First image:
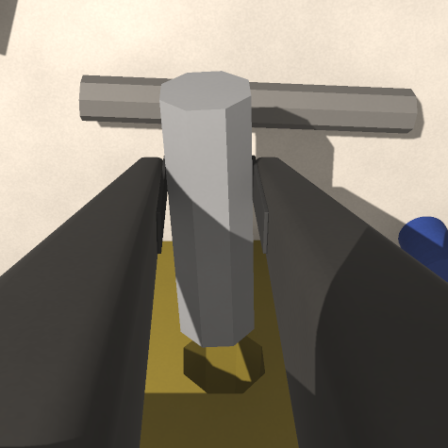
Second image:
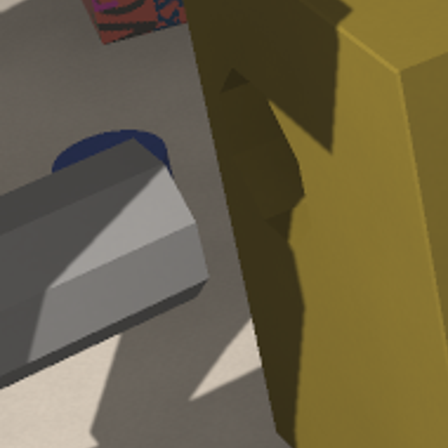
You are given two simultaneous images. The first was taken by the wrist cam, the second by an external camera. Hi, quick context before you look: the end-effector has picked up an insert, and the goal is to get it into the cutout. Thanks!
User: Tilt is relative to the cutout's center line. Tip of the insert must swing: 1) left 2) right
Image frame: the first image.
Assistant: 1

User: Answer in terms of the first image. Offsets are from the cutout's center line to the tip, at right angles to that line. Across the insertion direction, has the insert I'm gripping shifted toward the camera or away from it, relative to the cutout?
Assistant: It has shifted away from the camera.

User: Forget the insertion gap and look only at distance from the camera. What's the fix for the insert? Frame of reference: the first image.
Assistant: Move it toward the camera.

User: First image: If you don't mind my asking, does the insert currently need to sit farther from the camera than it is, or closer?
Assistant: closer

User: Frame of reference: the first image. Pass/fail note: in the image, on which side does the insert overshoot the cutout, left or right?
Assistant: Left

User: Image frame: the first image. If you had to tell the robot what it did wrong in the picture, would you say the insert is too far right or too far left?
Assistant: I'd say it's too far left.

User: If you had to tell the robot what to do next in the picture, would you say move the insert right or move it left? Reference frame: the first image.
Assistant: I'd say move it right.
